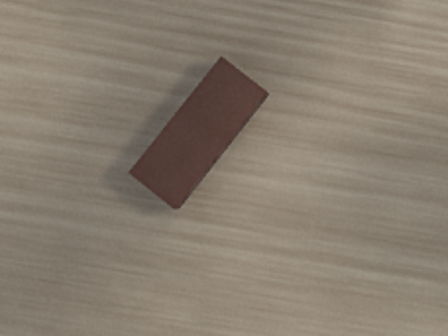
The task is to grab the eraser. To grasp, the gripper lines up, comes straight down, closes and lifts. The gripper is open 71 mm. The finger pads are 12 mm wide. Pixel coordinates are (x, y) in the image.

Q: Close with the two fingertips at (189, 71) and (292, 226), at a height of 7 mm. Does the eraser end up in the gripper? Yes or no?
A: Yes
